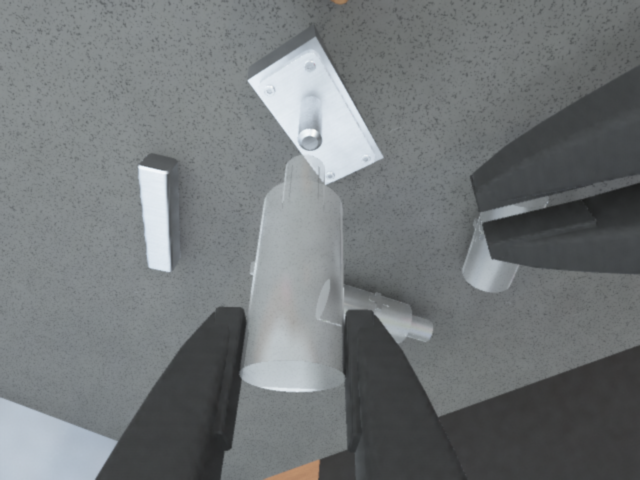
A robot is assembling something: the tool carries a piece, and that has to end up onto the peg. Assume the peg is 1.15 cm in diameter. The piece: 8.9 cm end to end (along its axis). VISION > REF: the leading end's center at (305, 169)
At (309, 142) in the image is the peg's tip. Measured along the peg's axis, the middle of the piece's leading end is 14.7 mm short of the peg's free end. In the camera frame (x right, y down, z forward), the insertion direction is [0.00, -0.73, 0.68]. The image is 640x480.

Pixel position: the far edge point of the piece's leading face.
(305, 183)

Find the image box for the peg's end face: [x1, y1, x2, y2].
[301, 135, 317, 149]

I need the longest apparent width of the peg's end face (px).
16

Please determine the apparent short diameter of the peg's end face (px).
14

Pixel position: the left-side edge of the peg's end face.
(301, 142)

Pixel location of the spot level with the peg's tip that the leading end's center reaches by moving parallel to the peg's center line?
(306, 150)

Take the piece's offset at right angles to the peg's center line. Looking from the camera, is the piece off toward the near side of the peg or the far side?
Far side

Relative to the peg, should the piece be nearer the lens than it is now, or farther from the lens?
Nearer

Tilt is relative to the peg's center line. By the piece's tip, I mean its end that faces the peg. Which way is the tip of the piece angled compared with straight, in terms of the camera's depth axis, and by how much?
Toward the camera, 7°
